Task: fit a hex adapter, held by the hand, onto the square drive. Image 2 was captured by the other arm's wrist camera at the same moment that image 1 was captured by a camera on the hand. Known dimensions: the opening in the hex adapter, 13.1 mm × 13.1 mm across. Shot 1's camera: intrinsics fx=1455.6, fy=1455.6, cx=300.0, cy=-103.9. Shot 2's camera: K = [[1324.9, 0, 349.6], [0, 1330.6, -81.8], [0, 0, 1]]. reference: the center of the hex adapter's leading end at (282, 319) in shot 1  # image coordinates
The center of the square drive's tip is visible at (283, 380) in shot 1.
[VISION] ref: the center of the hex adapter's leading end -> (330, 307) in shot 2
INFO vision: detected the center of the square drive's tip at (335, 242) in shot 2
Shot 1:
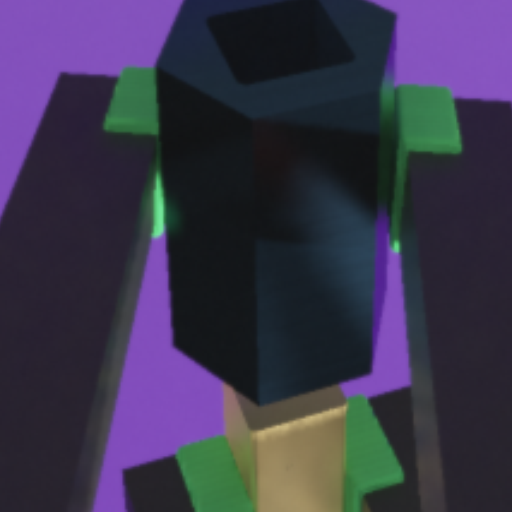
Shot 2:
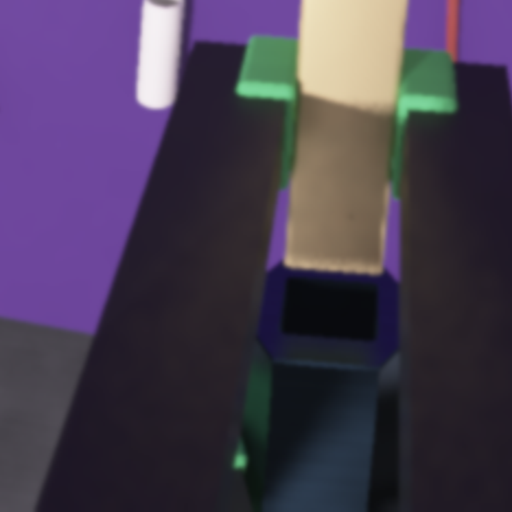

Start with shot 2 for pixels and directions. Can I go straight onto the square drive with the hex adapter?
Yes. It's lined up and straight, so slide it straight on.
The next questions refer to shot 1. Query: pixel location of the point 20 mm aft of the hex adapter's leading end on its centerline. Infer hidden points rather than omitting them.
(280, 193)
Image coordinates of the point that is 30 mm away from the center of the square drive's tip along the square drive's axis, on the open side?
(280, 196)
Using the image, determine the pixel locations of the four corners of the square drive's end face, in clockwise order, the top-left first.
(219, 356), (313, 330), (349, 404), (250, 433)
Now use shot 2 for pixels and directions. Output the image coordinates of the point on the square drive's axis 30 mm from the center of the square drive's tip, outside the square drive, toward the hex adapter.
(320, 425)
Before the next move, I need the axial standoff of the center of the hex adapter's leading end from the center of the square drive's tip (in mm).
10.5
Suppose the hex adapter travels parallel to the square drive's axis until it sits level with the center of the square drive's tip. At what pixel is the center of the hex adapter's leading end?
(335, 241)
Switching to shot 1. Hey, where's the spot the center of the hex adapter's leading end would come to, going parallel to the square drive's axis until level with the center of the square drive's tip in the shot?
(282, 379)
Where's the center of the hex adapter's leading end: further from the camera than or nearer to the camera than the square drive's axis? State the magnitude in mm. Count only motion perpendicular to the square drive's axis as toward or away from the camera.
0.1 mm further
